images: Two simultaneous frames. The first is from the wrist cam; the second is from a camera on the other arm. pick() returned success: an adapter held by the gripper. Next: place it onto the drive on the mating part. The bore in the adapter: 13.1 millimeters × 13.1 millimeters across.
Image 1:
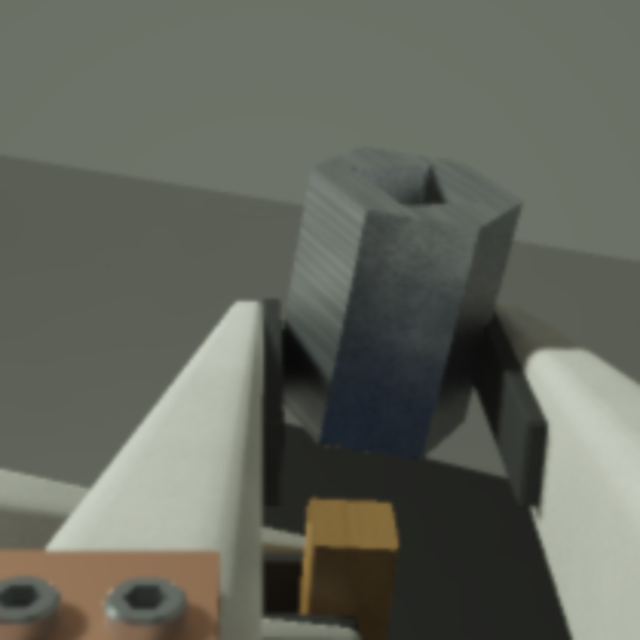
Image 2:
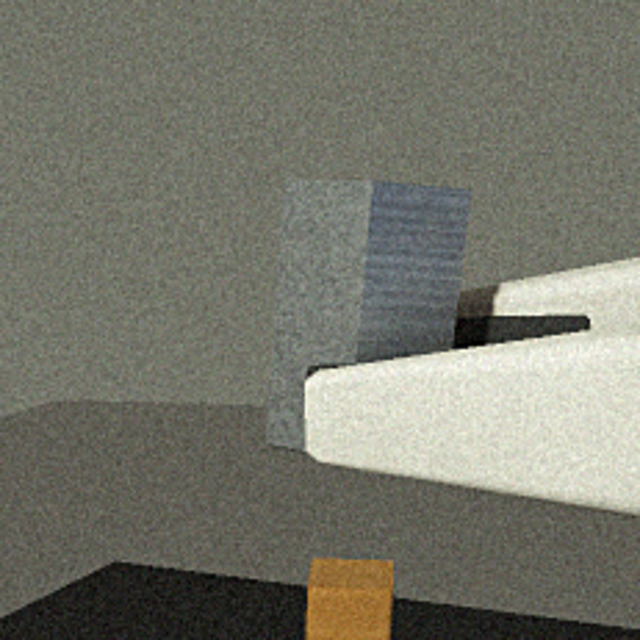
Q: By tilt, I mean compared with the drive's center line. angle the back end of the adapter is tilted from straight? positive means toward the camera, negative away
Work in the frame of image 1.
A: +3°

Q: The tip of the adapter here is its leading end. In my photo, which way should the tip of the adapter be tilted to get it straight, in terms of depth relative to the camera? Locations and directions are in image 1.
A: Toward the camera

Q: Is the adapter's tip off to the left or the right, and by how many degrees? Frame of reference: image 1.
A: The left, 6°

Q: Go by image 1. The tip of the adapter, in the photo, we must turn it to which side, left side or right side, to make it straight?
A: right

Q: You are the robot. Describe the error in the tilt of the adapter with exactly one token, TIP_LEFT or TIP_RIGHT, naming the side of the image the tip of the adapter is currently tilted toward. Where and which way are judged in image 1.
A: TIP_LEFT

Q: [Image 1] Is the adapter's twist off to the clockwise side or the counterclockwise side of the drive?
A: counterclockwise

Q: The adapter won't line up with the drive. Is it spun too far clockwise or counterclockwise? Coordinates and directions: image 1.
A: It's spun 27° too far counterclockwise.
